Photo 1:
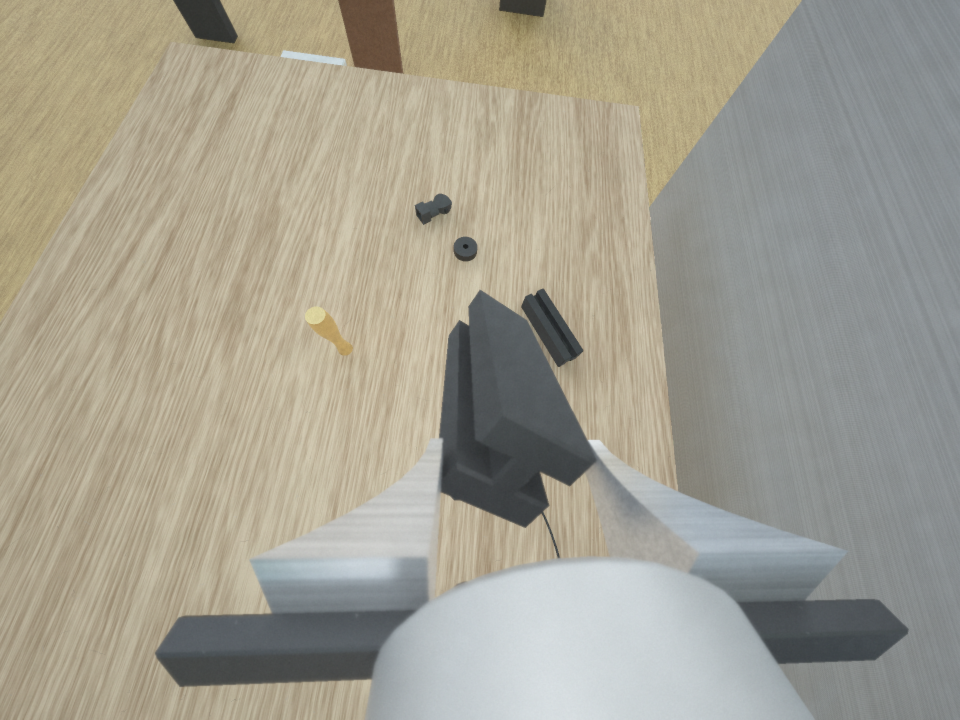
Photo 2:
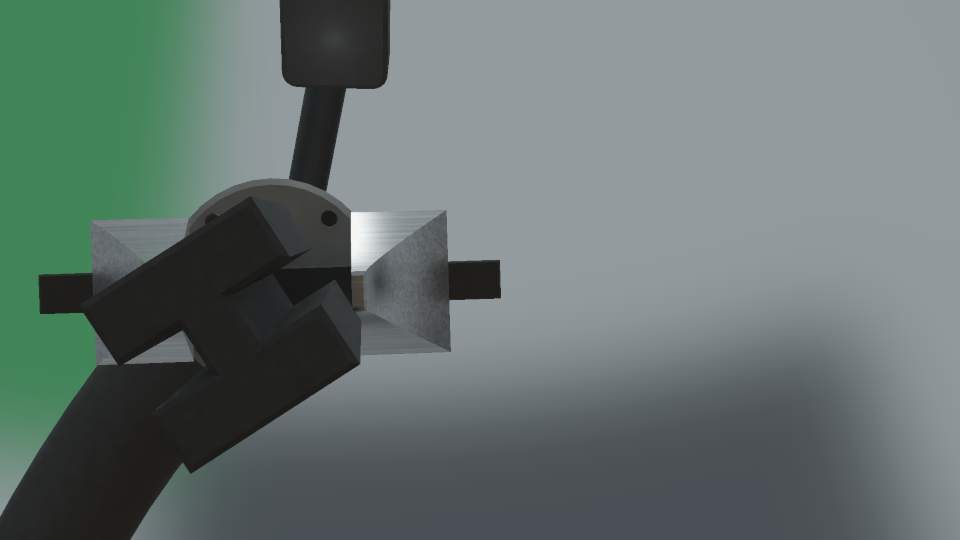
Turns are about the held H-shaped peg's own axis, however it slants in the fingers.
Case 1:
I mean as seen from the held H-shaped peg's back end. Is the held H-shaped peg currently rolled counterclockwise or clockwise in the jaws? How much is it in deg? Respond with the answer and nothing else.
Clockwise, 31 degrees
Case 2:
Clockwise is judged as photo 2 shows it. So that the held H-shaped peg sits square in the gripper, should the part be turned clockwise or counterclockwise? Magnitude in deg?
Clockwise, 31 degrees
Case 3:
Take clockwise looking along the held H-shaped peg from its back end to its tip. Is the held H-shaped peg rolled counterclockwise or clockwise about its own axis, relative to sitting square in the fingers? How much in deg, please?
Clockwise, 31 degrees
